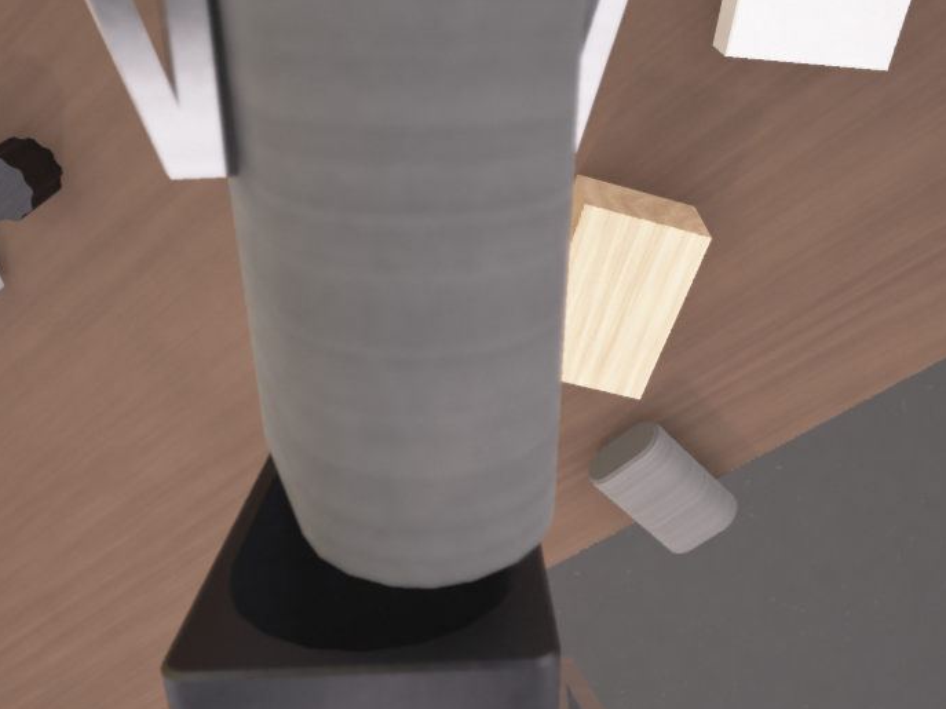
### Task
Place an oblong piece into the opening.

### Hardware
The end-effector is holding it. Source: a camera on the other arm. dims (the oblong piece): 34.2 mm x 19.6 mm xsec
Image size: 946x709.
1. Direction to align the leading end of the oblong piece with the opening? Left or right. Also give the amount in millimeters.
left, 1 mm
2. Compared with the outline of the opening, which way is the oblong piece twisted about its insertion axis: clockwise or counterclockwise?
It's twisted counterclockwise.
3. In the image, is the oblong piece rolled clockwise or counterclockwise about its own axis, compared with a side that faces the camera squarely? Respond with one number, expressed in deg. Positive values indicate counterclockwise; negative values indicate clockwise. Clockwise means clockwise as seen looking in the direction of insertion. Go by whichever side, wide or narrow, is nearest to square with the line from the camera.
17
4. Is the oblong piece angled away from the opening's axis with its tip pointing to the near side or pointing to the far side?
far side
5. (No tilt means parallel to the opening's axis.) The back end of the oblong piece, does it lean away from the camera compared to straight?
No
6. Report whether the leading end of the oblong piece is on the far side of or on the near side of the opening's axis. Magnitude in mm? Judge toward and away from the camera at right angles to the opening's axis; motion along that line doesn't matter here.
0 mm
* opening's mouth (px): [385, 514]
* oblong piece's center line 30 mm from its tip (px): [380, 98]
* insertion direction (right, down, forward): [0.00, 0.93, 0.37]
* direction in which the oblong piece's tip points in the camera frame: [-0.02, 0.88, 0.48]
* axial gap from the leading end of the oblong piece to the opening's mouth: 5 mm
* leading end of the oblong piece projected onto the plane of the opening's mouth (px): [401, 515]
